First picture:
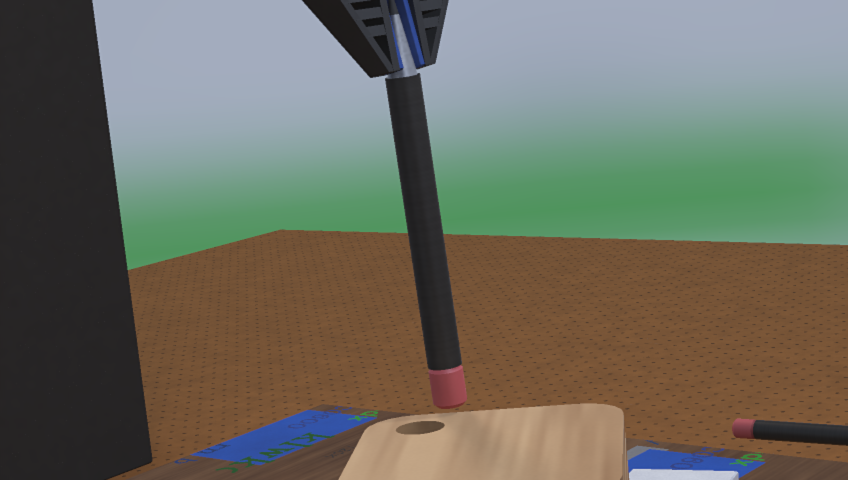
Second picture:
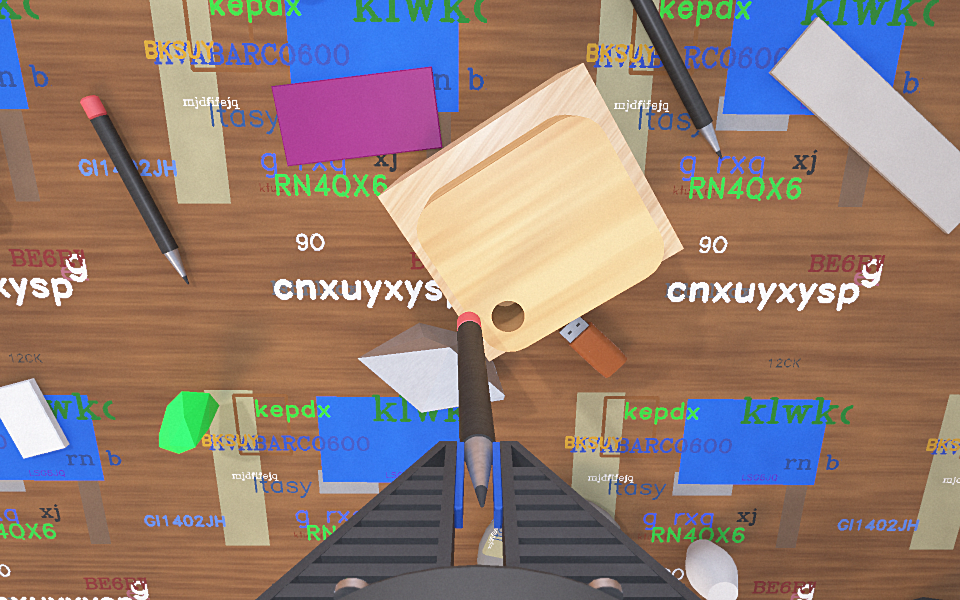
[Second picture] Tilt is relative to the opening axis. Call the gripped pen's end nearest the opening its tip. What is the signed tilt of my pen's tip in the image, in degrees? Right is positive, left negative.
-2°
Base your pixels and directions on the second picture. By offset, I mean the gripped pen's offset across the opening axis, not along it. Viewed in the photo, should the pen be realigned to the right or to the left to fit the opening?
Right
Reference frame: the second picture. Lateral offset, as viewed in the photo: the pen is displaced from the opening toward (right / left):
Left
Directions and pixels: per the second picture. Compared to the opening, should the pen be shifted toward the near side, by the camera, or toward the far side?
Toward the near side, 1 mm.
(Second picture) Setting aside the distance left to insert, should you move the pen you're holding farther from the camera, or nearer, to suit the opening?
Nearer
